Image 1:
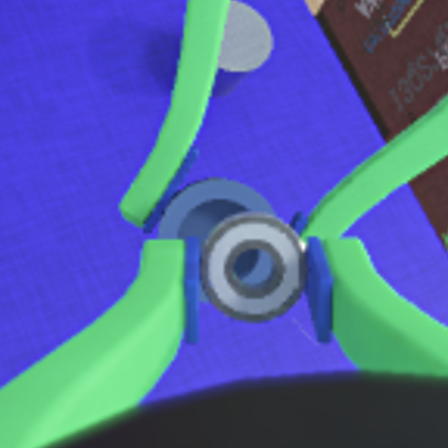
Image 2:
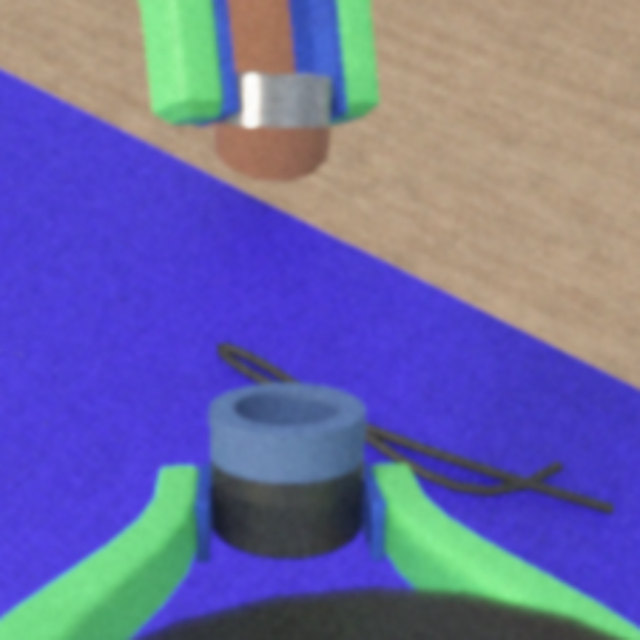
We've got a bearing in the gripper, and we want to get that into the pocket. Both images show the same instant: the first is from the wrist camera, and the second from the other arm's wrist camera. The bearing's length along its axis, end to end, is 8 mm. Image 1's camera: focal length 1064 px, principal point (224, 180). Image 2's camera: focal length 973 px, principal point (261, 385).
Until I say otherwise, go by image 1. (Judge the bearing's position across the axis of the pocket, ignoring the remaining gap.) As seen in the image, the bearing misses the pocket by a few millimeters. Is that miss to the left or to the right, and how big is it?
To the right, 4 mm
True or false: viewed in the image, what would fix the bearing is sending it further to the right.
False
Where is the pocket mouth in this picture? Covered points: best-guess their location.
(219, 242)
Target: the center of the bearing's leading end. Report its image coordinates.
(252, 264)
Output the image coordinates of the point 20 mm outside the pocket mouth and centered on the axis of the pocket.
(224, 250)
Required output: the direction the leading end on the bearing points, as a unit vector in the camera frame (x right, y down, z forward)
[-0.02, -0.02, 1.00]
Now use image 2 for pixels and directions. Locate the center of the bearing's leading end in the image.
(271, 124)
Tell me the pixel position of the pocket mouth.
(287, 407)
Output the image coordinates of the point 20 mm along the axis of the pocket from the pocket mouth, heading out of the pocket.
(288, 300)
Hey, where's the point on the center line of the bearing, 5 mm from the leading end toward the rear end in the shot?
(272, 92)
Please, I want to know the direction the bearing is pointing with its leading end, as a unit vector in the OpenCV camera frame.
[-0.02, 0.96, 0.29]
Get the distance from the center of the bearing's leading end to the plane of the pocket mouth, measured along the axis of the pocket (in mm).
50 mm
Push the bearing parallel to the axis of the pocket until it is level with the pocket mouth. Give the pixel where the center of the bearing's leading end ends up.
(271, 410)
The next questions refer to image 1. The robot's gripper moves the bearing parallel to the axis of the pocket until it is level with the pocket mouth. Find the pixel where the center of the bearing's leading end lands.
(235, 241)
